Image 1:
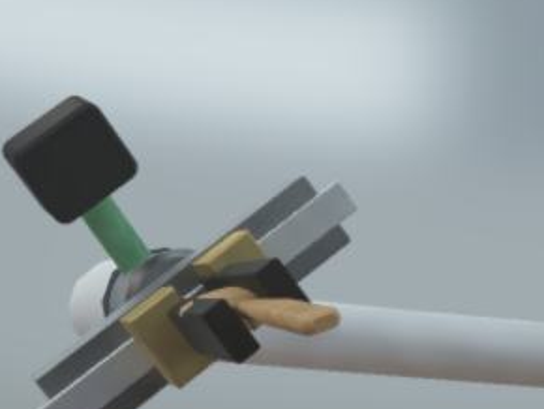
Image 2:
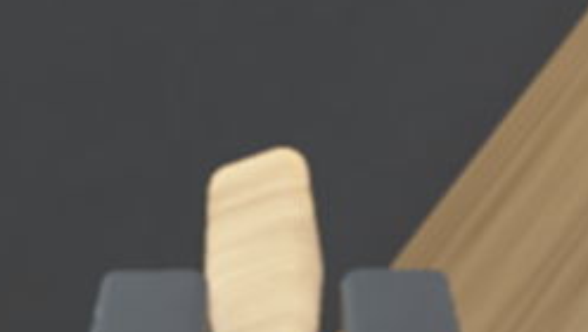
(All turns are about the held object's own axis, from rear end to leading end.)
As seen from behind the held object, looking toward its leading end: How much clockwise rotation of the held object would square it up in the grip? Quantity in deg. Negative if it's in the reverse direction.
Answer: 20
